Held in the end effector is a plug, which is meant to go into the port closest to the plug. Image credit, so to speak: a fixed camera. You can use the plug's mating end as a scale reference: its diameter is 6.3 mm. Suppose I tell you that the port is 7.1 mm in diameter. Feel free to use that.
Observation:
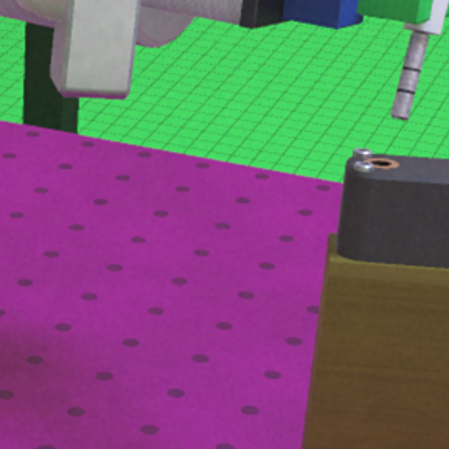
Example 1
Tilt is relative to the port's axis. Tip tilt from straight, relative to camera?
16° toward the camera.
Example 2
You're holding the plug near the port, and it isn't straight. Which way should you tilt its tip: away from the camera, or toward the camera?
away
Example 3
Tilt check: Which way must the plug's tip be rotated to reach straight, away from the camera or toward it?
The tip must be rotated 16° away from the camera.
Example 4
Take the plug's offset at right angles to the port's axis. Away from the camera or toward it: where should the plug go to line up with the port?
Toward it
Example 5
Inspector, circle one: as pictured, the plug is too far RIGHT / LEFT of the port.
Right
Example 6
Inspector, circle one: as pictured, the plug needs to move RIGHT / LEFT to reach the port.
Left
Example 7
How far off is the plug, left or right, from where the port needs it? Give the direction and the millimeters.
3.9 mm right
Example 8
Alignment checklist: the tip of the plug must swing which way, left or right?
right
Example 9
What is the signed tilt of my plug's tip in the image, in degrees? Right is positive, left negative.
-7°
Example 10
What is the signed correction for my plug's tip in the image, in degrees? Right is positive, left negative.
7°
